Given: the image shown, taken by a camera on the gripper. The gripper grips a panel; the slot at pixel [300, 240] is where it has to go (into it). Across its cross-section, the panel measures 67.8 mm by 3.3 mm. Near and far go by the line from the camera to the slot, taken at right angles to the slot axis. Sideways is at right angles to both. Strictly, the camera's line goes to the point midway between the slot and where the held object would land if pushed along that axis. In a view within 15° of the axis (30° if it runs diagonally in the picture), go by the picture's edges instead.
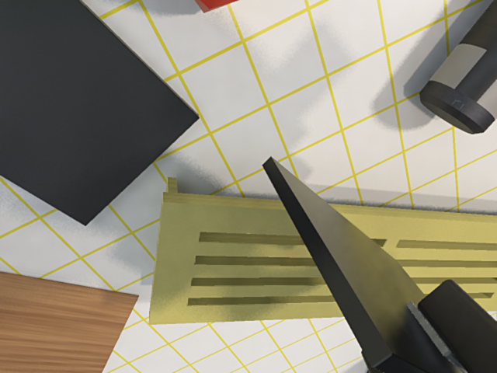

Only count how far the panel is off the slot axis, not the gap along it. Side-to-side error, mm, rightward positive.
14.1 mm
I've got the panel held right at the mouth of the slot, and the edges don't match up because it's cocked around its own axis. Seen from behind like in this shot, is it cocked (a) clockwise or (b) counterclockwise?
a
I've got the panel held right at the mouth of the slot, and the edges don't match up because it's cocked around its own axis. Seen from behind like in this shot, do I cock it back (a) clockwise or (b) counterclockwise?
b
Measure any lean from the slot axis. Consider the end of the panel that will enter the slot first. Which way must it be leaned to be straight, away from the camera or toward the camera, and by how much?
Away from the camera, 2°
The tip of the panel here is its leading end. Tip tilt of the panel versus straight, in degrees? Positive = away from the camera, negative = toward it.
-2°
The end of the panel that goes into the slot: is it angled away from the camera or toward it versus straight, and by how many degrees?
Toward the camera, 2°
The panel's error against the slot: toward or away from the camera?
Toward
